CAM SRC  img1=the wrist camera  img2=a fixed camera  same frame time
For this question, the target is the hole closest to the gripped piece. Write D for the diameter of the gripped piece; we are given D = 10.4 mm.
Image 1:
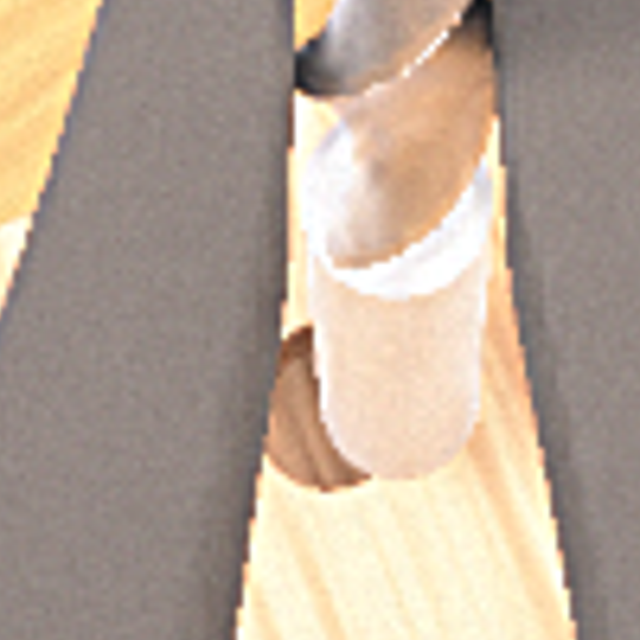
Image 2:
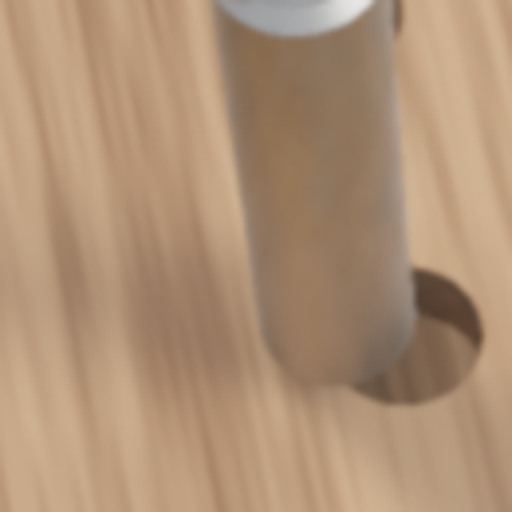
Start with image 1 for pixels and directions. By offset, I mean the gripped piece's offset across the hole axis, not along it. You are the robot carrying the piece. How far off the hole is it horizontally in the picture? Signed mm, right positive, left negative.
+4.5 mm
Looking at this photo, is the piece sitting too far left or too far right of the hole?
It's sitting too far right.
